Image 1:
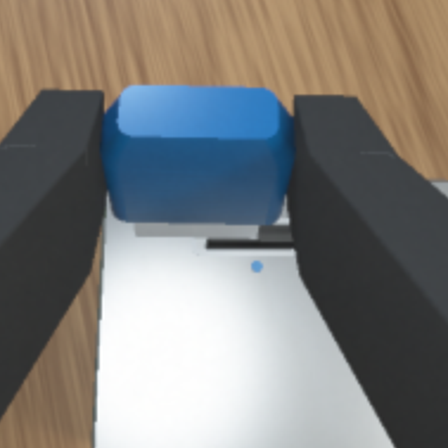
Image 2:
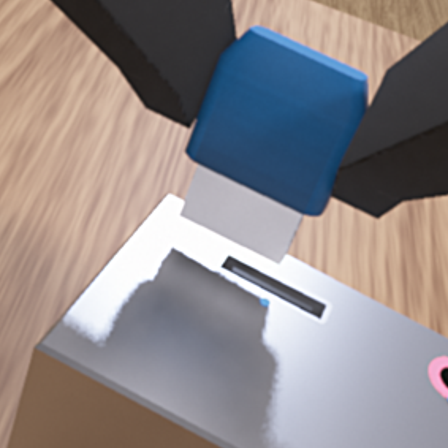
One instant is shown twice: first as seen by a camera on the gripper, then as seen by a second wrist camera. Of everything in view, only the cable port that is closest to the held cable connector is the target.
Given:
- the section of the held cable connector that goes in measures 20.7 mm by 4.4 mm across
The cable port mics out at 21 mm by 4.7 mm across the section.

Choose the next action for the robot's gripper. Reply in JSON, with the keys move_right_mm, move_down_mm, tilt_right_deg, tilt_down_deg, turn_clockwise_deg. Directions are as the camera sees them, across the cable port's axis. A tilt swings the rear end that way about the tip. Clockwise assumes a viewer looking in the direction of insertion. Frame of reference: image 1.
{"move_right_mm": 10.9, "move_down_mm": 0.9, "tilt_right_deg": 2, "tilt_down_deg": 14, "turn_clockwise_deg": -1}
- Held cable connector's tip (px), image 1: [196, 226]
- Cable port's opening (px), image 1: [255, 236]
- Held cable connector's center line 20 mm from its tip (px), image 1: [197, 171]
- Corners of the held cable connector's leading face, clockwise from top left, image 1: [136, 212], [256, 215], [256, 239], [135, 236]
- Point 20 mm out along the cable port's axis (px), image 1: [271, 216]
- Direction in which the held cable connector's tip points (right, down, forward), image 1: [-0.01, 0.61, 0.80]
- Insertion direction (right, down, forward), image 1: [-0.05, 0.39, 0.92]
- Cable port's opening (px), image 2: [273, 286]
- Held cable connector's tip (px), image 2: [231, 237]
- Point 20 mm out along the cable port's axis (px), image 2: [313, 206]
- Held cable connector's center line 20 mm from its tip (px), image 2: [272, 141]
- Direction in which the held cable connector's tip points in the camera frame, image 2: [-0.38, 0.86, 0.34]
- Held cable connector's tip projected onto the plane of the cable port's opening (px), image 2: [223, 256]
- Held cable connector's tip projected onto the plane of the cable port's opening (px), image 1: [194, 230]
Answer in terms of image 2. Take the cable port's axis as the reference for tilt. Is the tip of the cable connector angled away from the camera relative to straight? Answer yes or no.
no
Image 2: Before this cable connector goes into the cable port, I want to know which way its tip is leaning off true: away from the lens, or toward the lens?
Toward the lens
